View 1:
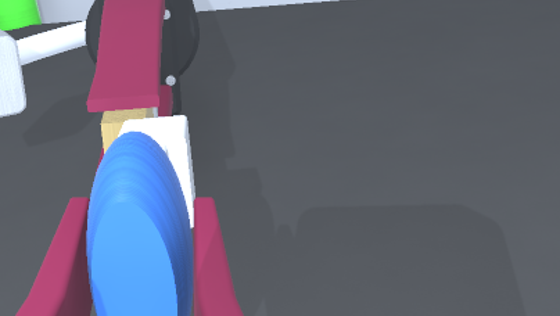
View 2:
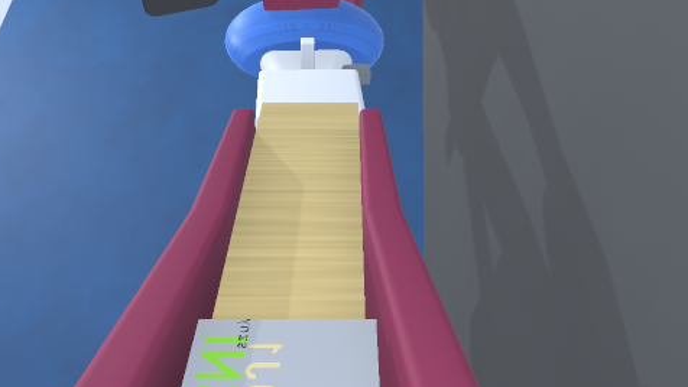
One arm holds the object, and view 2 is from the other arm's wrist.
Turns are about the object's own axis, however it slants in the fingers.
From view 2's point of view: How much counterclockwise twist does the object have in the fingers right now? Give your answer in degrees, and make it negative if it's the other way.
-6
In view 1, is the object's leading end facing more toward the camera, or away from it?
Away
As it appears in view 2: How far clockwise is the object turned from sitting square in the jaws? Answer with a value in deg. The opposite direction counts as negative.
6
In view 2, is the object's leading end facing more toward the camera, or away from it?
Toward
